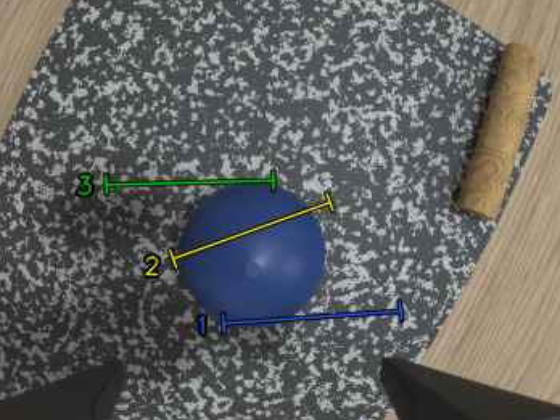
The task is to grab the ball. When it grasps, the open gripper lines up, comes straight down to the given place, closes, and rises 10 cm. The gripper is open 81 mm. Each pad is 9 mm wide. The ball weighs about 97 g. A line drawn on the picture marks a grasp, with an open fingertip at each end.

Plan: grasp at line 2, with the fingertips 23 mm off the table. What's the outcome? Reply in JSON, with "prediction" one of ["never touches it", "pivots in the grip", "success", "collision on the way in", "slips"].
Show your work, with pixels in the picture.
Open fingertips: (173, 258) and (330, 202)
Way in: clear.
The fingers overlap it by 44 mm from their tips.
Width at the pads: 65 mm
Once gripped, the pads press on it about 10° from head-on.
Weight: about 97 g
Center of mass: (252, 254), 10 mm horizontally from the middle of where it's gripped
The pads can hold that.
Answer: {"prediction": "success"}
